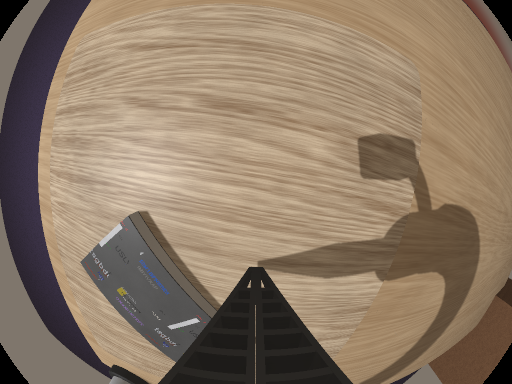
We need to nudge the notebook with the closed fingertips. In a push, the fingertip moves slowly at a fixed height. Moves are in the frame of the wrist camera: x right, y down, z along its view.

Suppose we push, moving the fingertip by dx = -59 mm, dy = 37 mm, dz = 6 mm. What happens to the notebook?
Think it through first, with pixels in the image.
The push goes from (256, 270) to (178, 304).
In the image, it goes mostly left.
The center of mass is at (157, 310).
The push's line passes through the center of mass.
Pushing left, through the center of mass, slides it with almost no turn.
Answer: It slides along with almost no turn.
